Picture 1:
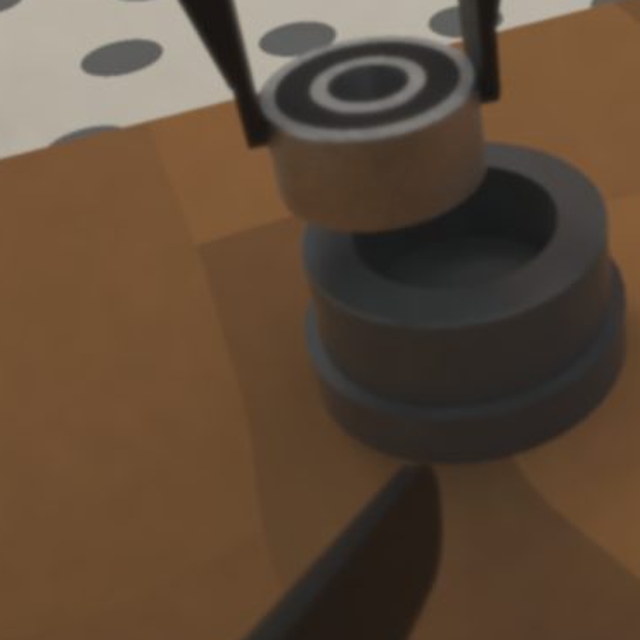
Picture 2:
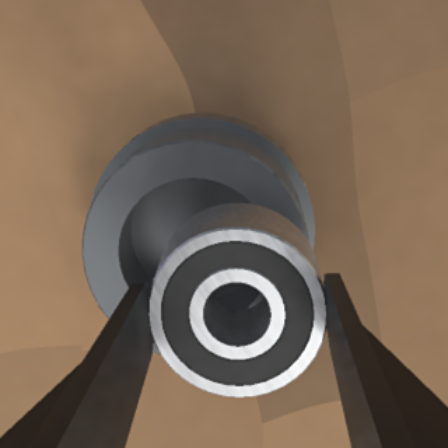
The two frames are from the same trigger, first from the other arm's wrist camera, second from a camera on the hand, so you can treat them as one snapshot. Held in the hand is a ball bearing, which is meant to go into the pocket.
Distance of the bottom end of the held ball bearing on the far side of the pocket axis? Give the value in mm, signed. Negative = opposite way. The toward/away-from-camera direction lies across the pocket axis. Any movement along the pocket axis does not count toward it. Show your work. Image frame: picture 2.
Picture 2: leading end at [238, 280], pocket at [194, 253]
Picture 1: leading end at [384, 171], pocket at [456, 222]
Let g be the gap along the axis, d the offset away from picture 2's camera, and s the offset to the right in picture 2
s ≈ 8.0 mm
In picture 2 it looks 2.3 mm out along the axis: 0.33 g + 0.94 d - 0.09 s = 2.3
In picture 1 it looks 7.7 mm out along the axis: 0.81 g + 0.59 d + 0.05 s = 7.7
Solving: g = 9.0 mm, d = 0.1 mm
Answer: +0.1
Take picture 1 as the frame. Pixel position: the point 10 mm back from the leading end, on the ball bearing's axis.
[371, 102]
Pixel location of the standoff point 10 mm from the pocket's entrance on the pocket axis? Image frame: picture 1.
[447, 159]
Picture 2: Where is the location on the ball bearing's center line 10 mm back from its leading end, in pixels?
[237, 306]
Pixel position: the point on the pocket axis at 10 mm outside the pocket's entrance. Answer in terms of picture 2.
[189, 273]
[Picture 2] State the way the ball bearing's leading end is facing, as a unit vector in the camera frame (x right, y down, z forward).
[0.06, -0.15, 0.99]
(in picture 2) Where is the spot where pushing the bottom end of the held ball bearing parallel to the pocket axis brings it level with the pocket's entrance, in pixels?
[239, 262]
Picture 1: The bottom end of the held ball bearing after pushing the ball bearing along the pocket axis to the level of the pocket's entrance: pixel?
[394, 227]
